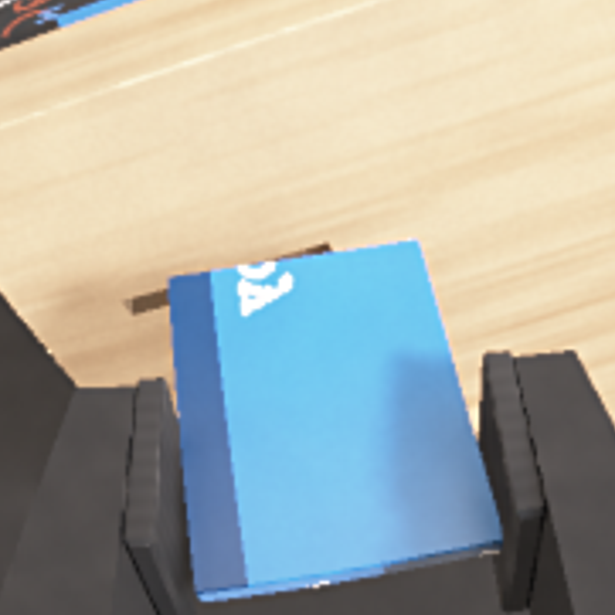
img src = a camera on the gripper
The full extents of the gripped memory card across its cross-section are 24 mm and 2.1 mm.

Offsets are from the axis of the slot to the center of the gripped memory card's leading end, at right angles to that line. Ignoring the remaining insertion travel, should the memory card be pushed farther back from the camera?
Yes.
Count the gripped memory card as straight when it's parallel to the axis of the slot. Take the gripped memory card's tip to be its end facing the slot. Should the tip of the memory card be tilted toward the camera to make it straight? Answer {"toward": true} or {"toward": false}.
{"toward": false}
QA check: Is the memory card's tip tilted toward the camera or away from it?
The tip is tilted 4.3° toward the camera.
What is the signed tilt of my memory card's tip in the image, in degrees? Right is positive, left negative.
-4.9°
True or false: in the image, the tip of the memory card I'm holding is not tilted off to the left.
False
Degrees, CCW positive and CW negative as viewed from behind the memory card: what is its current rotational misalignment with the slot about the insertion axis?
-15.1°
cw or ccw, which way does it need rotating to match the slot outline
ccw
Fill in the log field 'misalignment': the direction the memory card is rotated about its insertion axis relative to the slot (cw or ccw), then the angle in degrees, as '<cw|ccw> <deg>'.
cw 15.1
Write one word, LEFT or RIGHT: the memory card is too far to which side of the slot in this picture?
RIGHT
